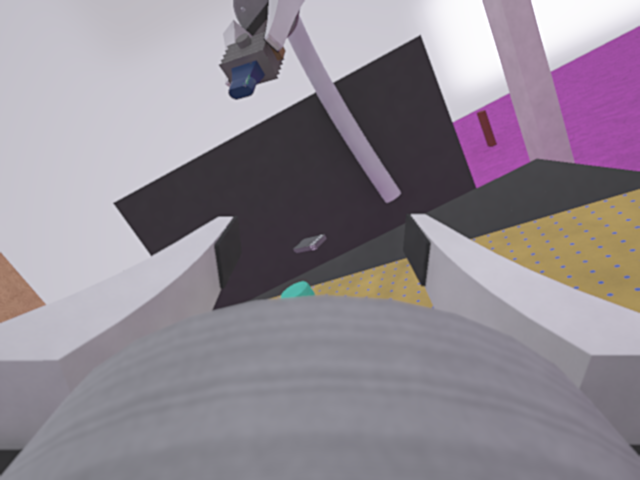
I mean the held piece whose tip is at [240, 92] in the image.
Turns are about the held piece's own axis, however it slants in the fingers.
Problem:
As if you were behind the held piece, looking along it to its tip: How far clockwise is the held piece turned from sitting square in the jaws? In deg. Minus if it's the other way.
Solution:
-23
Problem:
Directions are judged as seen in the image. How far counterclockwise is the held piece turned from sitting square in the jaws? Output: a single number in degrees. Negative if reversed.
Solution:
-23
